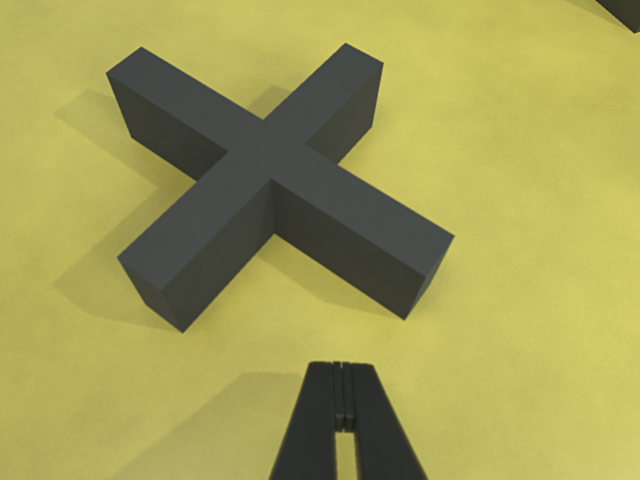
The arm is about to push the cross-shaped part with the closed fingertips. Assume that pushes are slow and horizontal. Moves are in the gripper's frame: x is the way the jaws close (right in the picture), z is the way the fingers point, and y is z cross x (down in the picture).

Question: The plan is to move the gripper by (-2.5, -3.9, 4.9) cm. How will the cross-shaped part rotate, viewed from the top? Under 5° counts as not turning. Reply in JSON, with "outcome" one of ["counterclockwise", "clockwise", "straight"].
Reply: {"outcome": "straight"}
